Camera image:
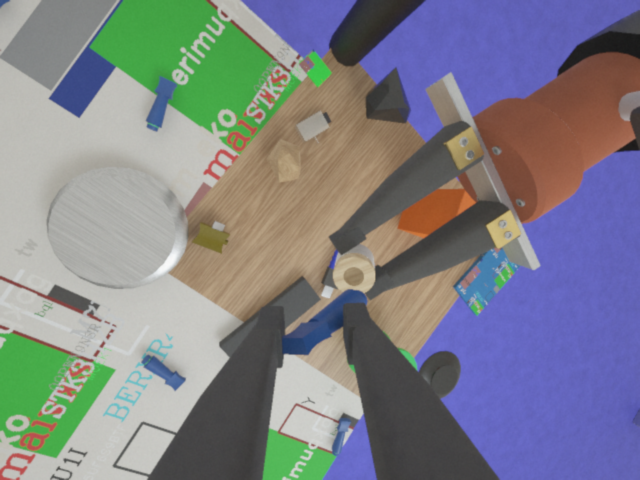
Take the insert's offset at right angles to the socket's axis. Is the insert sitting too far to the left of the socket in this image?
No
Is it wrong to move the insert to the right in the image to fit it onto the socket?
Yes
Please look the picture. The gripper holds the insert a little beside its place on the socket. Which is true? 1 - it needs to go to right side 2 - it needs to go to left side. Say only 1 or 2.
2
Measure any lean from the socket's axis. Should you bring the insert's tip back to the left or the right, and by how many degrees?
The left, 30°
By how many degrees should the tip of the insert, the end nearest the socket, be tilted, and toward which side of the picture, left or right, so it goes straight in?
30° to the left
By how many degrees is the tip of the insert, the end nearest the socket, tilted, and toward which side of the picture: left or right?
30° to the right
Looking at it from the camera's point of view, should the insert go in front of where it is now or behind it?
front
